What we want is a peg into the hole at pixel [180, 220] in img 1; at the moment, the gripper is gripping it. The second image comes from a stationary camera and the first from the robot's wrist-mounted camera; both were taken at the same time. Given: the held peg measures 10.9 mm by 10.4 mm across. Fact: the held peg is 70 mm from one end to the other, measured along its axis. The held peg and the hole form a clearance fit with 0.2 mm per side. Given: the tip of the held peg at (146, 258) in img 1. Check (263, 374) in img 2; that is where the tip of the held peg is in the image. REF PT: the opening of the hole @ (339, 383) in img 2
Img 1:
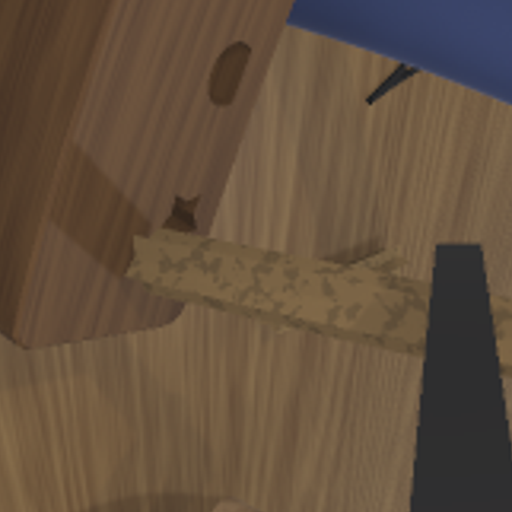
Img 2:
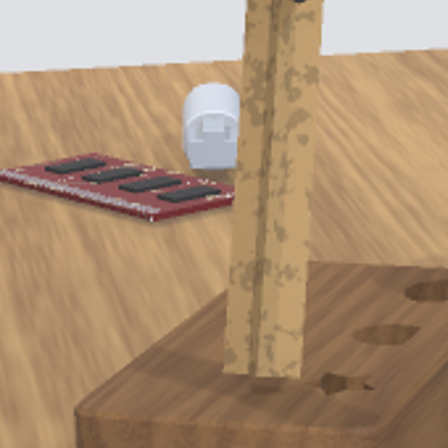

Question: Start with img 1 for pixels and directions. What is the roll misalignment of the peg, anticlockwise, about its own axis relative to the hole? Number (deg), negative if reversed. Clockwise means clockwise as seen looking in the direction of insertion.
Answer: +9

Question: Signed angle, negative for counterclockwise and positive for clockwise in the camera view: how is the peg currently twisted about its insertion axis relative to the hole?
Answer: -9°

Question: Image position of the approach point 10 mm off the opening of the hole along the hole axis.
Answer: (224, 243)

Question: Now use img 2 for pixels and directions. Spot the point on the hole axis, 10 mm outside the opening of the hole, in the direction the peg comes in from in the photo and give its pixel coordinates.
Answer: (337, 314)

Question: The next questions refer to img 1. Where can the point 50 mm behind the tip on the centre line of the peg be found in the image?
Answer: (422, 319)

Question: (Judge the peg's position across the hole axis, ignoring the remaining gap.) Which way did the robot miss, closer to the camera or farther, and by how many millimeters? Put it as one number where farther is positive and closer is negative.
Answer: -7 mm

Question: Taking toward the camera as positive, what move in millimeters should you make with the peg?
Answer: -7 mm

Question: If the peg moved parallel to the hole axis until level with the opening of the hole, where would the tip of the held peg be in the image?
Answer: (136, 253)

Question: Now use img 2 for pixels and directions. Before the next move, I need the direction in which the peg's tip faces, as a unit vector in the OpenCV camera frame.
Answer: [-0.07, 1.00, -0.05]

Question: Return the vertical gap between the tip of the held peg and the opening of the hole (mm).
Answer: 2 mm

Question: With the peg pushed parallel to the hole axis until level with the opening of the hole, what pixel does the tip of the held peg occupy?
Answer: (264, 390)

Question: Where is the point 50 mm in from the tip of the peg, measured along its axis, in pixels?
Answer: (285, 19)

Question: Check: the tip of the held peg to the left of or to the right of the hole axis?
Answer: Left
